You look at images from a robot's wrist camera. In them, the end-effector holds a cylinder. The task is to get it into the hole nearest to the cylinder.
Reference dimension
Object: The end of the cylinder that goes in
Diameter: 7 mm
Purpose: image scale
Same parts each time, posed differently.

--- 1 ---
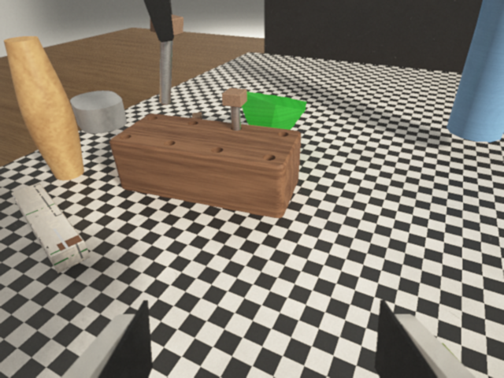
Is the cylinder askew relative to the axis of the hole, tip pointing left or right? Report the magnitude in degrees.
left, 10°

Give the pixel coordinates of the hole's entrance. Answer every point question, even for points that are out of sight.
[169, 143]

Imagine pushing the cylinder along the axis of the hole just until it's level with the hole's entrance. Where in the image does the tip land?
[171, 143]

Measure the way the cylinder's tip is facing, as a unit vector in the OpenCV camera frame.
[-0.17, 0.81, 0.56]

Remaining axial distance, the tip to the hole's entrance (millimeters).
27.9 mm

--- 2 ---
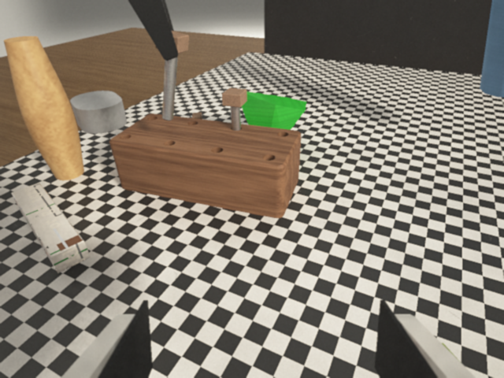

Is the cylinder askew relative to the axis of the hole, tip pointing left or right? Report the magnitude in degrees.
left, 12°

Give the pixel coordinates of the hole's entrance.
[169, 143]

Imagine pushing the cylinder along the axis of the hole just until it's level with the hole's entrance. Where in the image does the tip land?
[172, 147]

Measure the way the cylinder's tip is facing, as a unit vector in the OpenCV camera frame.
[-0.19, 0.83, 0.52]

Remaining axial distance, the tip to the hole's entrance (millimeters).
19.6 mm

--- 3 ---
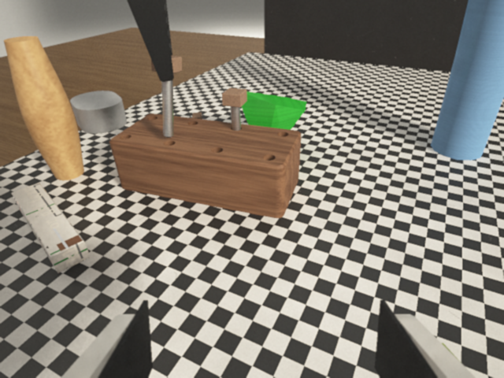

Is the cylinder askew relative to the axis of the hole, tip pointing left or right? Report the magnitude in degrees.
left, 8°

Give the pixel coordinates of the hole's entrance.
[169, 143]

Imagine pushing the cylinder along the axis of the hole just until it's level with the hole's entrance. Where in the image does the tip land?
[169, 142]

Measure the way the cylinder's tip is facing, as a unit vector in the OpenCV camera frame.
[-0.09, 0.88, 0.46]

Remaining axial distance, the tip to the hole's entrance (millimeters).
4.0 mm

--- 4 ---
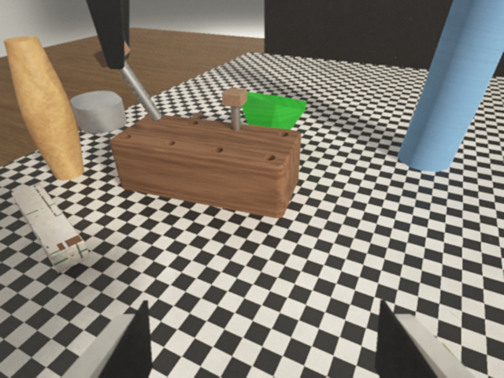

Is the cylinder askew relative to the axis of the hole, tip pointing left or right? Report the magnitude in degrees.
right, 23°

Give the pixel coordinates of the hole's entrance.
[169, 143]

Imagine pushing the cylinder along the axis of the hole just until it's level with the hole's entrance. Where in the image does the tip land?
[162, 144]

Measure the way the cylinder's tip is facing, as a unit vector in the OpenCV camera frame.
[0.38, 0.68, 0.63]

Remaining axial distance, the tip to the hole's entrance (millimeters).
17.9 mm

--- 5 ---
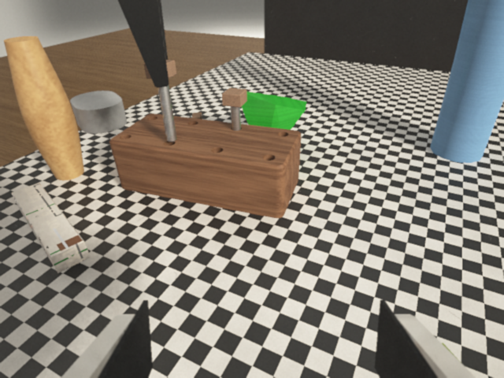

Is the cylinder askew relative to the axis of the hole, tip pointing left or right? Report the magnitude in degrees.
0°

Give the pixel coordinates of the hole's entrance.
[169, 143]

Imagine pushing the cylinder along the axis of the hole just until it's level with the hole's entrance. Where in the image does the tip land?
[172, 142]

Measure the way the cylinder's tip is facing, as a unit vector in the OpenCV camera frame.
[0.02, 0.86, 0.52]

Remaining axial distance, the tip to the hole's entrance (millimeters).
1.5 mm

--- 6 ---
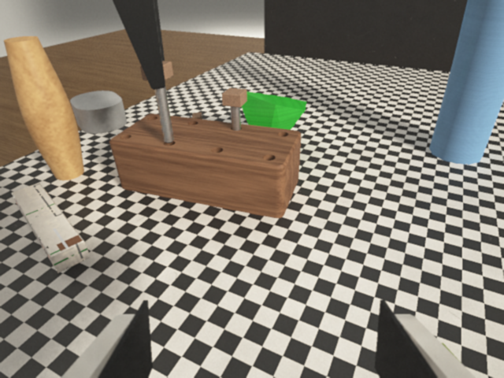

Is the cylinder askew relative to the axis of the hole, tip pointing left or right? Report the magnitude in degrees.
0°

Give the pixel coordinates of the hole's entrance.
[169, 143]

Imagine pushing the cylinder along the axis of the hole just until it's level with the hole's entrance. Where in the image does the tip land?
[169, 143]

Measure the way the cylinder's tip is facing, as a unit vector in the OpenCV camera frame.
[0.02, 0.83, 0.55]

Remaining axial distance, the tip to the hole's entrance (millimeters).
1.1 mm

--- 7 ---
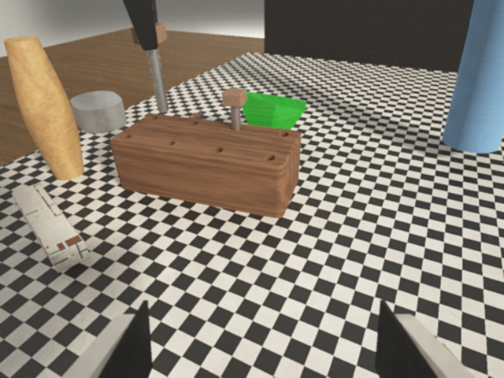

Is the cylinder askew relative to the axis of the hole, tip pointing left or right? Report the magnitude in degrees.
right, 1°

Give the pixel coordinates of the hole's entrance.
[169, 143]

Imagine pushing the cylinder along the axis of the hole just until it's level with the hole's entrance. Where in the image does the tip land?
[169, 144]

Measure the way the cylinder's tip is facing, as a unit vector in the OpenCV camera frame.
[0.00, 0.78, 0.63]

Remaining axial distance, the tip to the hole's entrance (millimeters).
23.3 mm

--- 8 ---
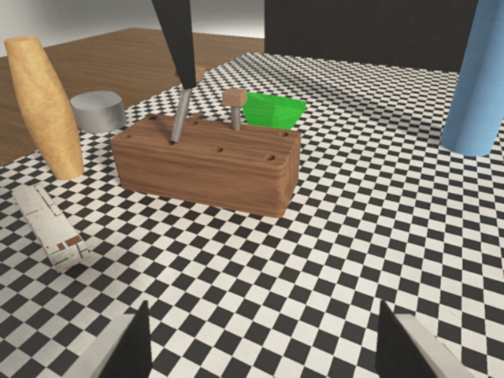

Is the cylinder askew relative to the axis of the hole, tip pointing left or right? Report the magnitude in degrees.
left, 19°

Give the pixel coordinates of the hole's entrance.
[169, 143]

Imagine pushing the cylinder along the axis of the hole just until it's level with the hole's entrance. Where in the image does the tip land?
[175, 142]

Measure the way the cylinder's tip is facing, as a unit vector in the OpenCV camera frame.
[-0.29, 0.87, 0.40]

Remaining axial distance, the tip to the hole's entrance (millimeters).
0.9 mm
